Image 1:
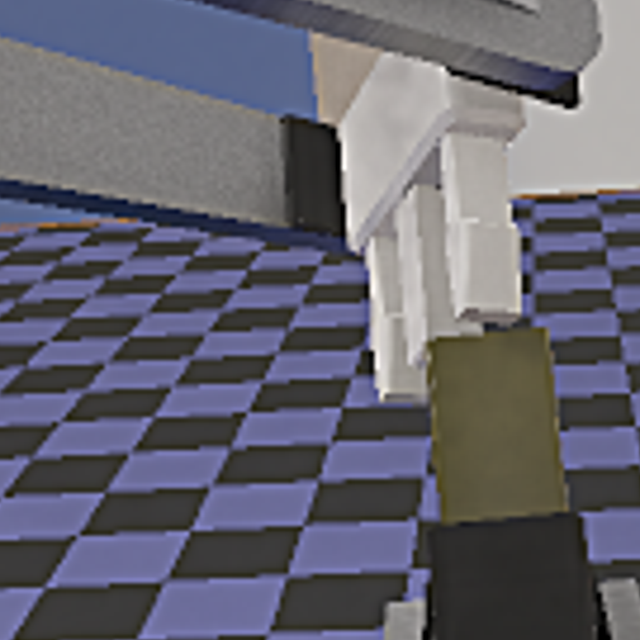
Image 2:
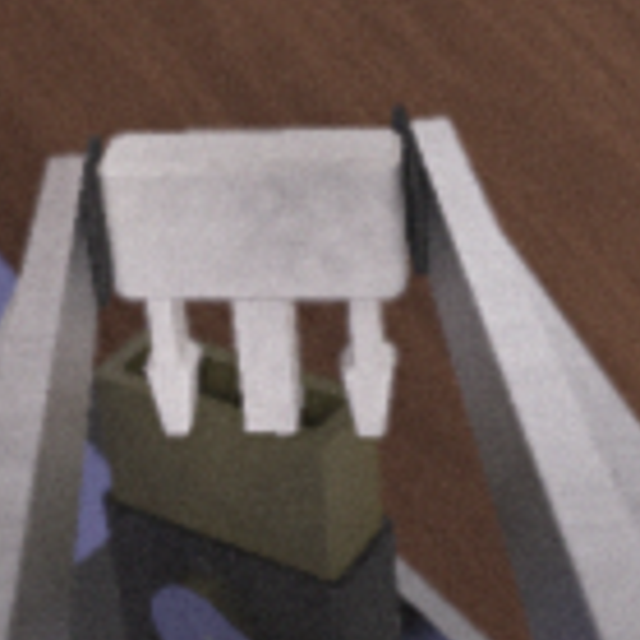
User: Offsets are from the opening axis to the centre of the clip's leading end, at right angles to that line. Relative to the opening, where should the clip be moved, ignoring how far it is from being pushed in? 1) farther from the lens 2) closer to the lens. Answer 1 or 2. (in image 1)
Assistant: 1
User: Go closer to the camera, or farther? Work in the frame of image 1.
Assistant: Farther.
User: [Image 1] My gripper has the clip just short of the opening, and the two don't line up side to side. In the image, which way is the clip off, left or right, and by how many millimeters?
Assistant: Left, 5 mm
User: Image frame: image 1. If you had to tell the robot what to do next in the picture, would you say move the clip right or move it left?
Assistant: I'd say move it right.
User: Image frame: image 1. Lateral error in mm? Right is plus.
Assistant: -5 mm
